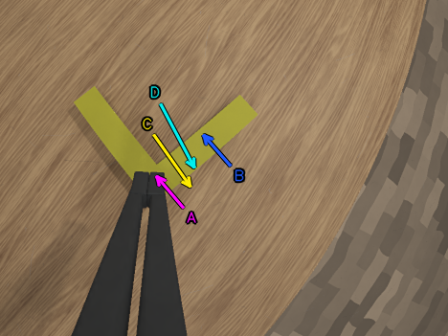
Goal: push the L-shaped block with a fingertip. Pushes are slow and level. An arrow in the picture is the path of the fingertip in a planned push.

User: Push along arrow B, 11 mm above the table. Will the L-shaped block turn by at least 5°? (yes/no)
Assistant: yes
